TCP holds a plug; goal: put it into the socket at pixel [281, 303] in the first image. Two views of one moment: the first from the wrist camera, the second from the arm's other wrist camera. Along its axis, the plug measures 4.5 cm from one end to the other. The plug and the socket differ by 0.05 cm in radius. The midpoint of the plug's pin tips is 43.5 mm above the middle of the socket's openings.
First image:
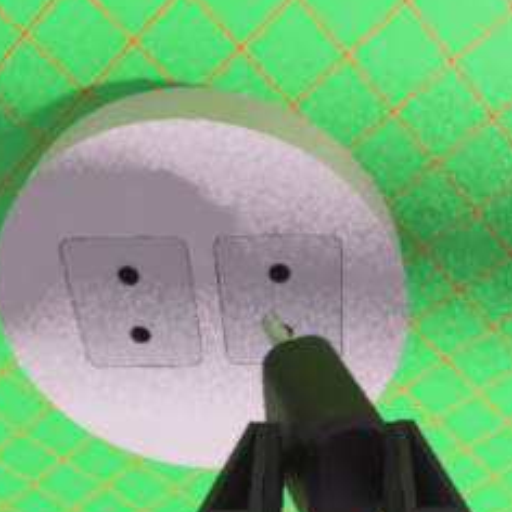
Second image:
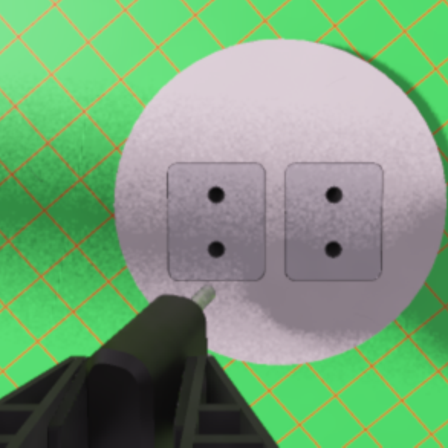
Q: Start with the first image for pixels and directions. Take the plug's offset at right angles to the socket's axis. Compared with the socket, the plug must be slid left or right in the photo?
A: Right

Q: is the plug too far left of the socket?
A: yes

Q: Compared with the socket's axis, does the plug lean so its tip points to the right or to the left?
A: Left

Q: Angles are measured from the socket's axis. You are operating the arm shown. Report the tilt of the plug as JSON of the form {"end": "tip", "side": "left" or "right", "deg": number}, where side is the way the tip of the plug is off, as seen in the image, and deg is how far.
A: {"end": "tip", "side": "left", "deg": 21}

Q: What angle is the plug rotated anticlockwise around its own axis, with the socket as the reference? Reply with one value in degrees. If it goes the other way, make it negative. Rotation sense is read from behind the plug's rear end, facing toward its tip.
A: 0

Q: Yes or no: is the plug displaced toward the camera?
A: Yes

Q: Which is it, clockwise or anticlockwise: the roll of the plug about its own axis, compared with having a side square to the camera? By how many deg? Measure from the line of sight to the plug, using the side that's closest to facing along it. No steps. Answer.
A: Clockwise, 21°

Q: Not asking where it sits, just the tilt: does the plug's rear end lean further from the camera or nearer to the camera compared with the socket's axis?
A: Nearer

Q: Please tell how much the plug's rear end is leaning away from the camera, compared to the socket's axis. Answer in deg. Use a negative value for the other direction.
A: -3
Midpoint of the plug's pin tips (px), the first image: (272, 356)
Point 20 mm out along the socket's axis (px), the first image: (278, 346)
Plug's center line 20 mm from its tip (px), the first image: (303, 409)
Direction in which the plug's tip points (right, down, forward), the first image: [-0.36, -0.61, 0.70]
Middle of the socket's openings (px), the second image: (216, 222)
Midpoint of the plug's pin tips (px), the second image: (209, 326)
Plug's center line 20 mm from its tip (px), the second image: (174, 366)
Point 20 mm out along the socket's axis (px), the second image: (213, 243)
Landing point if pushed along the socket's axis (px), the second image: (215, 262)
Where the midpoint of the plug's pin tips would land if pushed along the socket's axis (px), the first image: (279, 257)

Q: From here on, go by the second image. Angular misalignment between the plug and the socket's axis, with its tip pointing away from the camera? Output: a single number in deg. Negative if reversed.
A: -3

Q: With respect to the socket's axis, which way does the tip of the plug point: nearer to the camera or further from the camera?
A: Nearer
